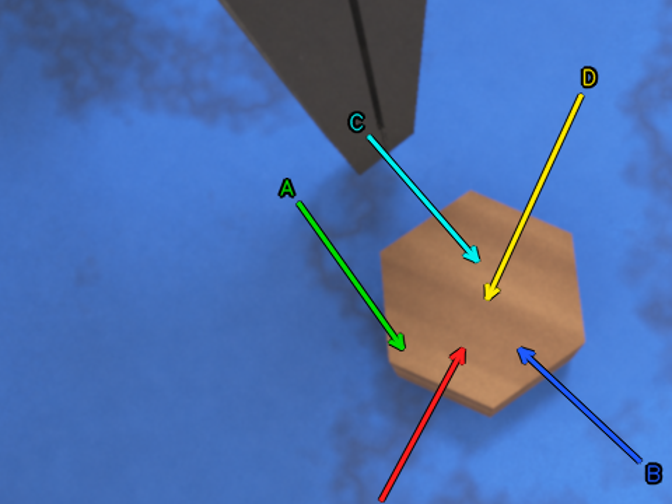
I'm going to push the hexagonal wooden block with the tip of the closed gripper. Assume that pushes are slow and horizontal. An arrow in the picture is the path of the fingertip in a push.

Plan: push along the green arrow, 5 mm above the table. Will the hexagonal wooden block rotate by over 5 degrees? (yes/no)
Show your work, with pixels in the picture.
The push goes from [299, 203] to [402, 347].
In the picture, it goes mostly down.
The center of mass is at [480, 308]. Projected to the push's height, it's at [480, 314].
The push's line passes left of the center of mass.
Pushing down, left of the center of mass, turns it counterclockwise.
Answer: yes
